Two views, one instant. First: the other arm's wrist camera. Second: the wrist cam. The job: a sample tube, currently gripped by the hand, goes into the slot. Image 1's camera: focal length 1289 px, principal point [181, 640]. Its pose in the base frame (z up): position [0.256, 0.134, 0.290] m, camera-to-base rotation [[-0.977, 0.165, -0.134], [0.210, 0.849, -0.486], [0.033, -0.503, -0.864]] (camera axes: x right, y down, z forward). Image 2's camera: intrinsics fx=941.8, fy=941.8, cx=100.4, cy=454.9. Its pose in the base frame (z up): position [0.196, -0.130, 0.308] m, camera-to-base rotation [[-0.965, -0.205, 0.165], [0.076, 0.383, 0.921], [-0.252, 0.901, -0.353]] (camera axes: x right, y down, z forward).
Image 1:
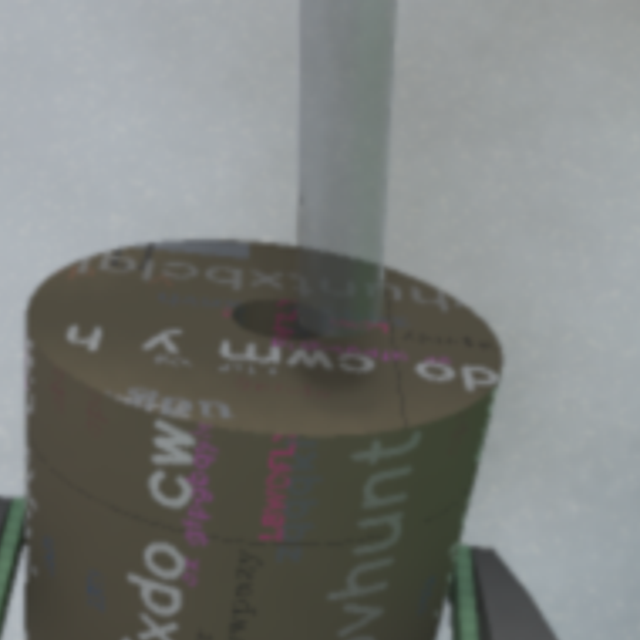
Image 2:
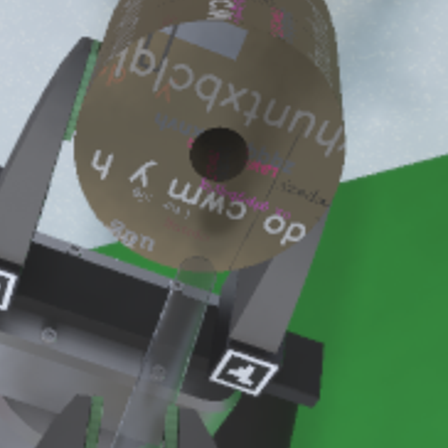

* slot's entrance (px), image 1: [282, 319]
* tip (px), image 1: [339, 320]
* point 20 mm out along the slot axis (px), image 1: [304, 147]
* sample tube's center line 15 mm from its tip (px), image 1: [343, 172]
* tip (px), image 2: [198, 270]
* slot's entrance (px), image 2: [219, 155]
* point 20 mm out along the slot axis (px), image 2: [214, 205]
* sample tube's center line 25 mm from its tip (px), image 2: [173, 341]
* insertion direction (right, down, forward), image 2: [0.14, -0.71, 0.69]
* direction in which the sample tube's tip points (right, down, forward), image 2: [0.27, -0.70, 0.66]
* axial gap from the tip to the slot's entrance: 9.4 mm
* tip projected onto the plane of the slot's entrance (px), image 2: [201, 247]
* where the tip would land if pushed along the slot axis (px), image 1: [325, 404]
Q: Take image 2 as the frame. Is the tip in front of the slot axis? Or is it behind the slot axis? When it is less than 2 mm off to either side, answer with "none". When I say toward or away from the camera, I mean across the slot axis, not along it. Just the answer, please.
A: behind
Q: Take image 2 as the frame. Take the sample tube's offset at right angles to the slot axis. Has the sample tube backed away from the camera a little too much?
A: Yes
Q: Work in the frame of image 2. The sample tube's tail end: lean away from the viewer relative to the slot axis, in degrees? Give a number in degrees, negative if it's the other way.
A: 1.0
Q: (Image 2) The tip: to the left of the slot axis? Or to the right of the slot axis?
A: left
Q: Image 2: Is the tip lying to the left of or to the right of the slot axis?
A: left
